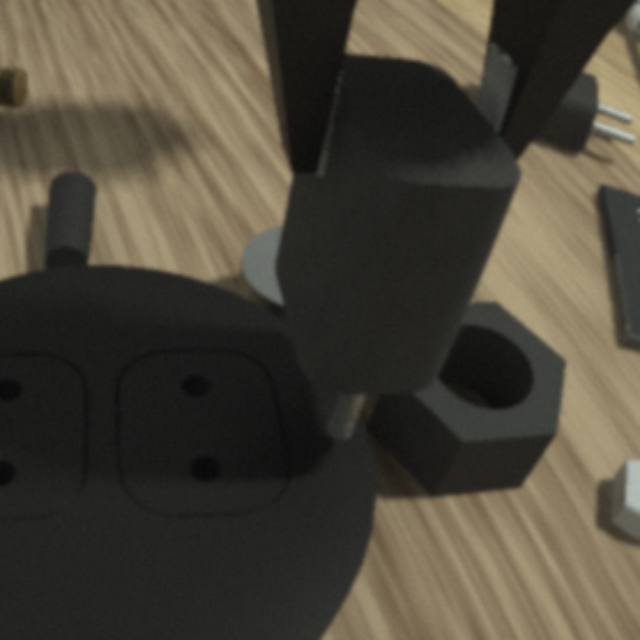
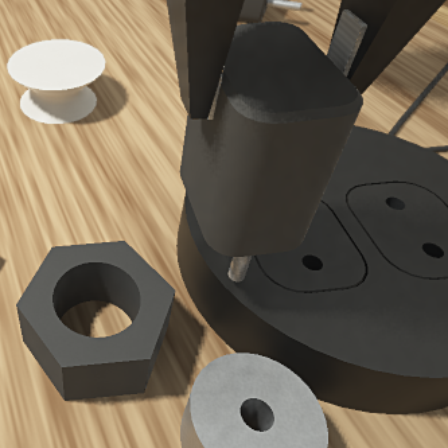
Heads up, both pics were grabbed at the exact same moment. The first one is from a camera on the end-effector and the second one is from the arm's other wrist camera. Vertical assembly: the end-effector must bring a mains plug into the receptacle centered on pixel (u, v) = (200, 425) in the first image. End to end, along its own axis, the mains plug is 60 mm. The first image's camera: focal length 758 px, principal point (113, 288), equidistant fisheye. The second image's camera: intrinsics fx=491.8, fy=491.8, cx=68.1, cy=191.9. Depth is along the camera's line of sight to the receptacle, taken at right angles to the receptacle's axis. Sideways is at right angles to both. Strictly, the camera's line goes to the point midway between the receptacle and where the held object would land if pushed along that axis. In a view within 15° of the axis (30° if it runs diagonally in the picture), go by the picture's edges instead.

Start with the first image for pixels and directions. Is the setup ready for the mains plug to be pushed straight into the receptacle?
Not yet. Move the mains plug 21.8 mm left and 11.6 mm closer to the camera. Then slide it straight in.
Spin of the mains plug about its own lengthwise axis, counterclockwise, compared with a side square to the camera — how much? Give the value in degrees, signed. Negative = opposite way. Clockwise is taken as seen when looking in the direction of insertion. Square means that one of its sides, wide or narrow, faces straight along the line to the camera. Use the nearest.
27
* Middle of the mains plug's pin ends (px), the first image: (328, 391)
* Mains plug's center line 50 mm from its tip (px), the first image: (398, 165)
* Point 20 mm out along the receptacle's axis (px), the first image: (209, 352)
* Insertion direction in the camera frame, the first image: [0.01, 0.73, 0.68]
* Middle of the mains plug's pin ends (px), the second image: (224, 248)
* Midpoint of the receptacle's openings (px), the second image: (297, 237)
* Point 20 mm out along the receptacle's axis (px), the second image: (319, 189)
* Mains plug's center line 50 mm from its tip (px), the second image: (263, 103)
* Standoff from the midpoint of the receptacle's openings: 3.4 mm
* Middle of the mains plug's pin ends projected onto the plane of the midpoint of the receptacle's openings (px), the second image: (222, 256)
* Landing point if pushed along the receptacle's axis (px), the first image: (324, 403)
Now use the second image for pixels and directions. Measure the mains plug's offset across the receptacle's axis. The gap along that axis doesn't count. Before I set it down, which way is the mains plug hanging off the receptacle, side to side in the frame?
Left
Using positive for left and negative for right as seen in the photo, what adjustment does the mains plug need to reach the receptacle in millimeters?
-17.4 mm
